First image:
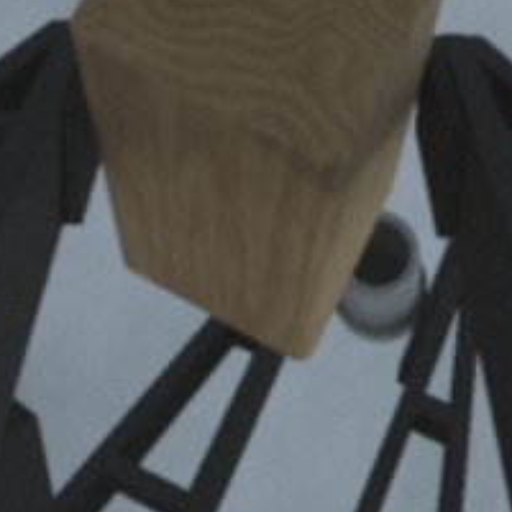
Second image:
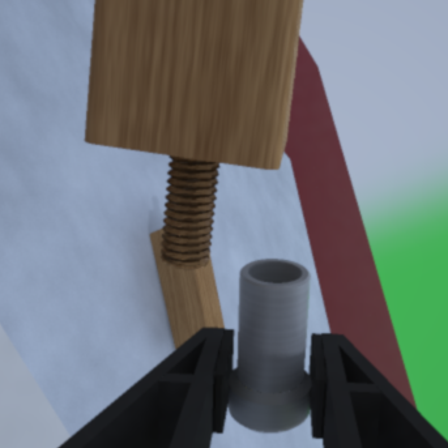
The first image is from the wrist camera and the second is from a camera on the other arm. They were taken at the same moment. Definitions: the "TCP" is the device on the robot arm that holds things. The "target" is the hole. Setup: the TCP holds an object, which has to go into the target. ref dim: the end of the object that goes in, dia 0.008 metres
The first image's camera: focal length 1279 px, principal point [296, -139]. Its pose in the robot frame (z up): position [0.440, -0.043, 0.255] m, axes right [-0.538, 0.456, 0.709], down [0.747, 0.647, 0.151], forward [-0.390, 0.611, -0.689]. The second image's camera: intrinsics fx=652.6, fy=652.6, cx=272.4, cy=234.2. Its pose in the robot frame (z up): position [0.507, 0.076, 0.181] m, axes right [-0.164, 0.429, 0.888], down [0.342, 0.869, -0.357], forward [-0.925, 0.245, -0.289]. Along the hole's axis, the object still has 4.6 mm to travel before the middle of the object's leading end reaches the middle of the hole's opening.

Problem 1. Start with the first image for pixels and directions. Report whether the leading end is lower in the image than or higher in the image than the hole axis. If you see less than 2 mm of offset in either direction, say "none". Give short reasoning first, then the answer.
Leading end at [259, 254], hole at [377, 252]
Gap along the axis ≈ 4.6 mm
Pushed straight in, it lands at [262, 261]
Its miss has a component of 7.4 px down in the image
Scale that way ≈ 7.17 px/mm
Offset = 7.4 / 7.17 = 1.0 mm
So: none
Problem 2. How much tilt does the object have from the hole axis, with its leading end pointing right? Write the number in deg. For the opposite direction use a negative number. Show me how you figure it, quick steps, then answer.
Leading end at [259, 254]
50 mm back along its center line: [263, 142]
If it were straight, that would be at [214, 143]
The difference has a component of 48.7 px right
At about 9.41 px/mm, that's 48.7 / 9.41 = 5.2 mm
Its rear end leans asin(5.2 / 50) = 6° that way, so its leading end points left
So: -6
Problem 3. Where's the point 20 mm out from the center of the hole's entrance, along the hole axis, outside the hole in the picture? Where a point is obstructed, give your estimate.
[374, 216]
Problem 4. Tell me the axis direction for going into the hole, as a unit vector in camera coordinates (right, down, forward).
[0.07, 0.50, 0.86]
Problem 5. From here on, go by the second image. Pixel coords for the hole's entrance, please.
[275, 271]
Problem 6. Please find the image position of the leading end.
[184, 260]
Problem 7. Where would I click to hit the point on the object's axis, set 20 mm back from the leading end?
[196, 136]
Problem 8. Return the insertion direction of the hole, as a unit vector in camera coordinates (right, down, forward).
[-0.04, 0.93, 0.35]
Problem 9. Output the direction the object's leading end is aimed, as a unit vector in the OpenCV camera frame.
[-0.13, 0.94, 0.31]
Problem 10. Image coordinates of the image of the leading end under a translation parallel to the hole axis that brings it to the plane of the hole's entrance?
[184, 286]
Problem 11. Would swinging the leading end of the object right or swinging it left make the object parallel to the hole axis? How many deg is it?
6° right
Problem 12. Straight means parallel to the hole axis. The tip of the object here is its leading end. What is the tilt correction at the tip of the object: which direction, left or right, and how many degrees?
Right, 6°
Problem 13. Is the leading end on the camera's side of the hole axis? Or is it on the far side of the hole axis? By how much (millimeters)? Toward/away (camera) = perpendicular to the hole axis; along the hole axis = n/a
6.6 mm to the camera's side
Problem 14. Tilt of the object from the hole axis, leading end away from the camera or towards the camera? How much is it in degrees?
2° towards
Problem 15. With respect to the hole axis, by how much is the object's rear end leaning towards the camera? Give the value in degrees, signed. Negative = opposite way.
-2
